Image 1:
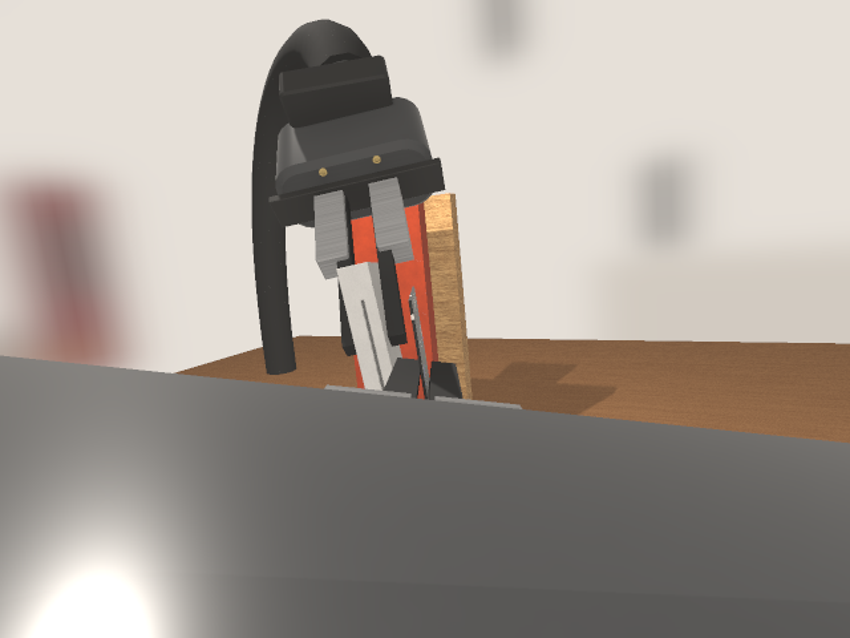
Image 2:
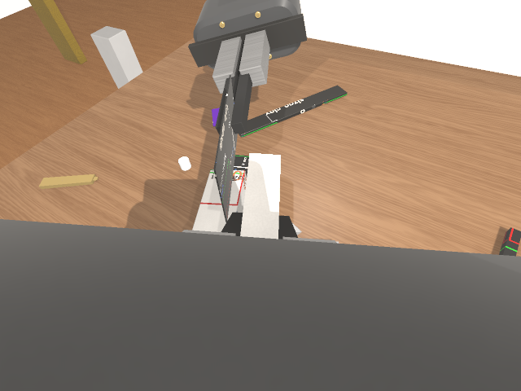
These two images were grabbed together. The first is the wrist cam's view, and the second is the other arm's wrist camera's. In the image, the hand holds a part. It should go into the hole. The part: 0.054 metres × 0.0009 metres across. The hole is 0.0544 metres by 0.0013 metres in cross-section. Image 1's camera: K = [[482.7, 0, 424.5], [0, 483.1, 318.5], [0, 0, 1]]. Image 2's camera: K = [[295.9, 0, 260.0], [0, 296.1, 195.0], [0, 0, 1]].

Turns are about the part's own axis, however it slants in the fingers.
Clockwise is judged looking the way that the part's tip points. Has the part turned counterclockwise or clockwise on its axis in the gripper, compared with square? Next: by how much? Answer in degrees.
14.9° counterclockwise

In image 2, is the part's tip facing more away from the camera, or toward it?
toward
